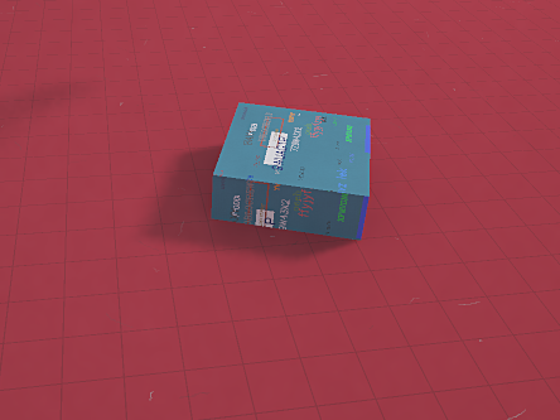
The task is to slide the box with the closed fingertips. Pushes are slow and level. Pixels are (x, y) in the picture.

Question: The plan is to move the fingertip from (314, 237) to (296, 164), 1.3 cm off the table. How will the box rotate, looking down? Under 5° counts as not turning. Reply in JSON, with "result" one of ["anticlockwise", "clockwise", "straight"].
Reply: {"result": "straight"}
